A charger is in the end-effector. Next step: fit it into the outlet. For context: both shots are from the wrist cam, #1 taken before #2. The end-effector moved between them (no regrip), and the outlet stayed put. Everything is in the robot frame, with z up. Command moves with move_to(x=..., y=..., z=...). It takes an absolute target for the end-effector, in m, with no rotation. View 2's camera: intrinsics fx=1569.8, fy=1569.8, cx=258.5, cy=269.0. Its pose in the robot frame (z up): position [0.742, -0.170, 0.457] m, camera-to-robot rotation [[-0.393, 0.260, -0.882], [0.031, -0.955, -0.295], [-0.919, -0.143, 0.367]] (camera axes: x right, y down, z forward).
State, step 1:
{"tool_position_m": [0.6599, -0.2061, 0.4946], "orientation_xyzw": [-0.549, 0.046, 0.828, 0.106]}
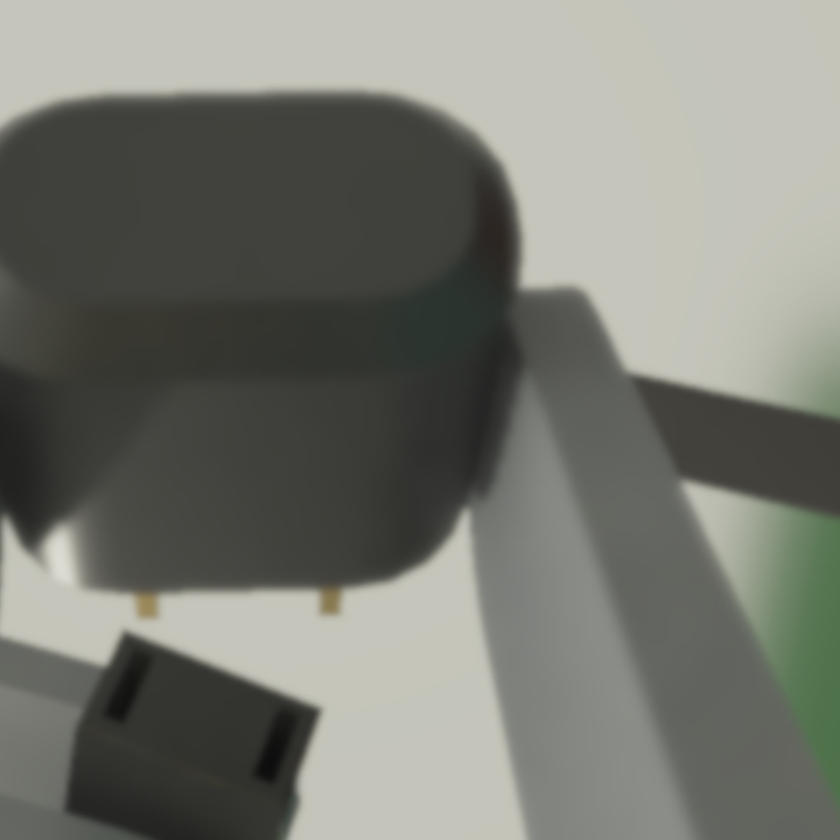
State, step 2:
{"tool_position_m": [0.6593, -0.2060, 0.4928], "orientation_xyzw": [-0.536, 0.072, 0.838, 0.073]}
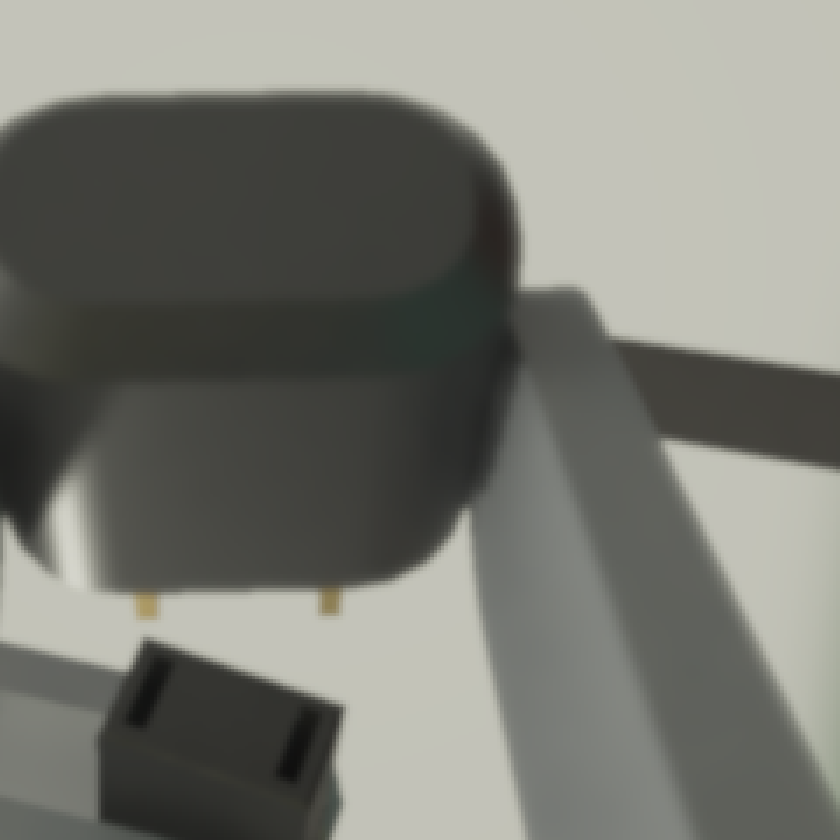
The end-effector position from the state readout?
[0.6593, -0.2060, 0.4928]
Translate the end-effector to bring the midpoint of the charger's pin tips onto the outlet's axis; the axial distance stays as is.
move_to(x=0.6593, y=-0.2060, z=0.4929)
